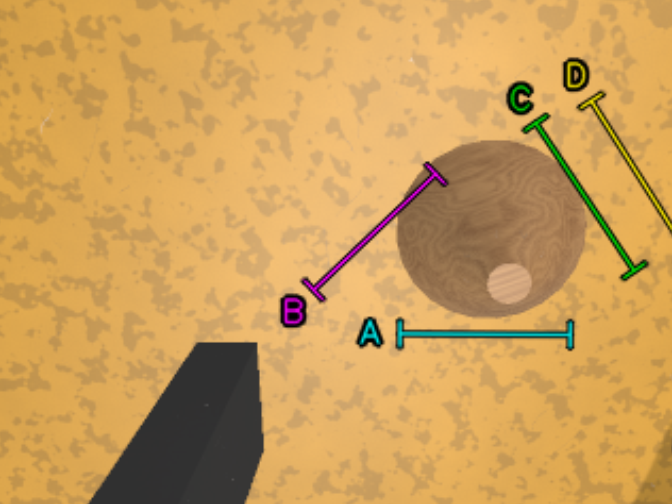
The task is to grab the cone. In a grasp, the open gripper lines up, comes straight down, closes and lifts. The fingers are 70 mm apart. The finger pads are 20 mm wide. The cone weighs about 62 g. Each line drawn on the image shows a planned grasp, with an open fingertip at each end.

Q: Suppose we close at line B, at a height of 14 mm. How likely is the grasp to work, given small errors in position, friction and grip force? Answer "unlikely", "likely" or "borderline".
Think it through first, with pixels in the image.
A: Open fingertips: (313, 290) and (435, 174)
Way in: a finger hits the cone at (454, 193).
Answer: unlikely
